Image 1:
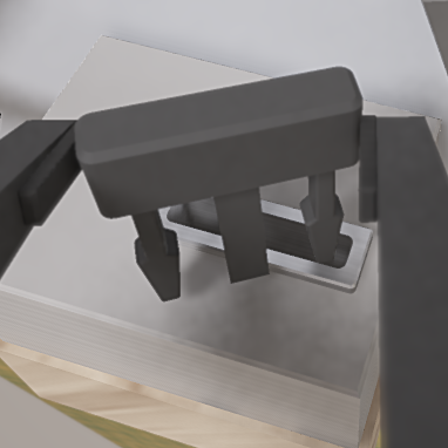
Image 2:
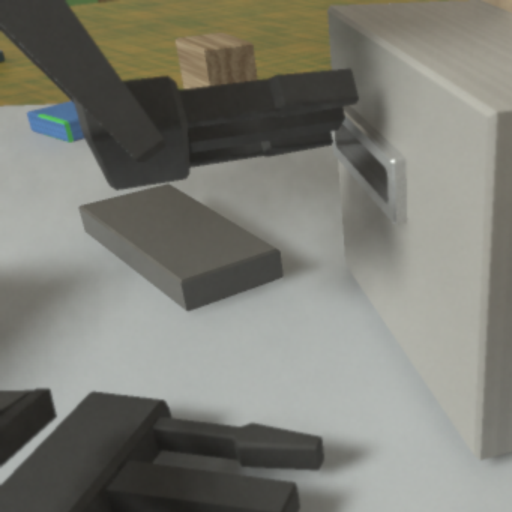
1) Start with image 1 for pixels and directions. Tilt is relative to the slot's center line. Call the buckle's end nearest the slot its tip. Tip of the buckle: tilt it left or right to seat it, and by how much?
Right by 2°
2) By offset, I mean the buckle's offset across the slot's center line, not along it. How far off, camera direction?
8 mm too close to the camera.
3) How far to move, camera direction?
8 mm away from the camera.
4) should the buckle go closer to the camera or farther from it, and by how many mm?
farther from the camera, 8 mm
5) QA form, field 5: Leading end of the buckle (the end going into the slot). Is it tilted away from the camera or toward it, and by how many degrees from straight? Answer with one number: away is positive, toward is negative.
-2°
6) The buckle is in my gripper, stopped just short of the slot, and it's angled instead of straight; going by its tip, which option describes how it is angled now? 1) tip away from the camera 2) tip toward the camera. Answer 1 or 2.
2
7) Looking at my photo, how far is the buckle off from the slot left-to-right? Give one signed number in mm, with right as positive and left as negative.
-3 mm
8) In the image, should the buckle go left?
No
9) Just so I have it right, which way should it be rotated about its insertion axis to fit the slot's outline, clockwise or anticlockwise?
Clockwise
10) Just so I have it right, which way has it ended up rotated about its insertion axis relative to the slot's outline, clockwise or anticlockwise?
Anticlockwise
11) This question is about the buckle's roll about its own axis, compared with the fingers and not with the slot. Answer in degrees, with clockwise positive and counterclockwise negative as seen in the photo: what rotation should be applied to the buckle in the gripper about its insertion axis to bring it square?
+16°
